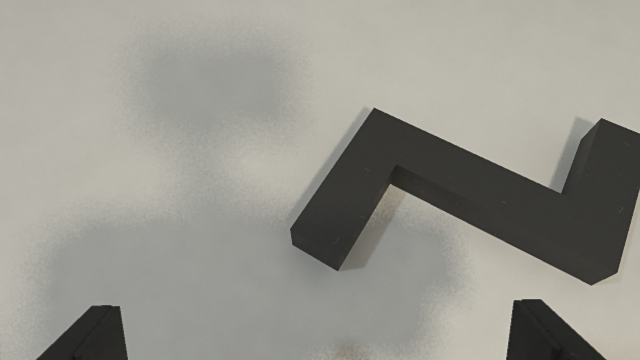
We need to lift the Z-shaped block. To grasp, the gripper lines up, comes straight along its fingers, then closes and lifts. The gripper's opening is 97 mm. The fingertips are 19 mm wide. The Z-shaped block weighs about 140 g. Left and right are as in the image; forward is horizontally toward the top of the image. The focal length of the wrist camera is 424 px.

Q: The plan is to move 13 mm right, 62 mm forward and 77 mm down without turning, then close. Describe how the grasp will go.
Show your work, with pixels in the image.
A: Open fingertips: (244, 229) and (445, 226)
Their height above the table: 23 mm
Way in: clear.
The fingers overlap it by 7 mm from their tips.
They meet a corner or a slope.
That's too steep for friction to hold.
Answer: It slips out of the fingers as they lift.
